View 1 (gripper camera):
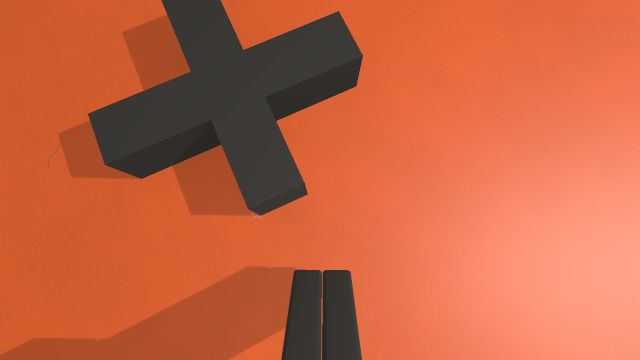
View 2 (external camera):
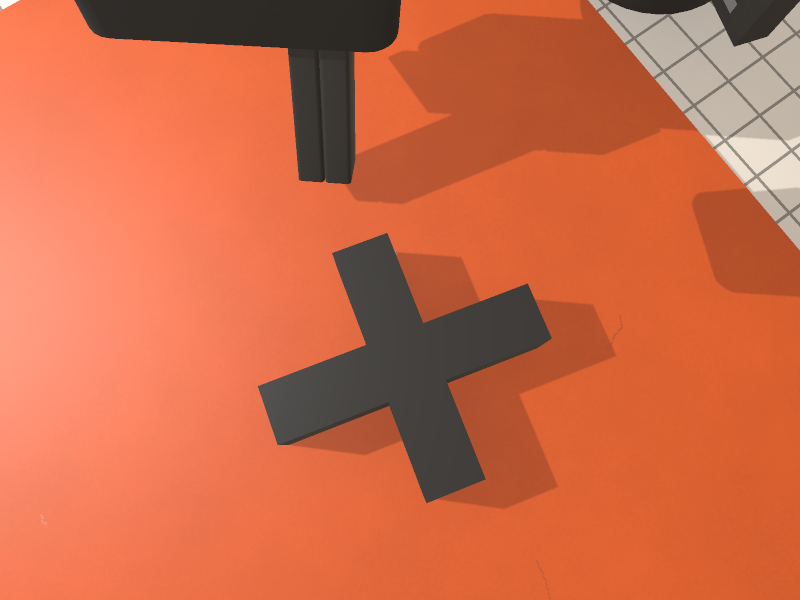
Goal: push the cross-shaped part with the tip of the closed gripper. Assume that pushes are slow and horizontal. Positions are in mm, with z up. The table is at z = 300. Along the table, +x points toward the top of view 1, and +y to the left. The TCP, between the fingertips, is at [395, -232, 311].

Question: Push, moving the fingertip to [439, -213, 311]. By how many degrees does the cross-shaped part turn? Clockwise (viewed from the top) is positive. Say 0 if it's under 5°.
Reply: 0

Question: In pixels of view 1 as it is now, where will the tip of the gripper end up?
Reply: [263, 150]

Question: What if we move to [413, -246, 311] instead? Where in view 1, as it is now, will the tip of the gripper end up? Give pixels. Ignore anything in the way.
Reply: [365, 230]

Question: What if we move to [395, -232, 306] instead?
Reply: [322, 289]

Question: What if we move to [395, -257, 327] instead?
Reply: [421, 300]

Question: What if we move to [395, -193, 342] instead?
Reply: [126, 311]

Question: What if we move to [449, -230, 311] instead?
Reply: [313, 122]

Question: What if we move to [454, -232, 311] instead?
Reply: [321, 106]
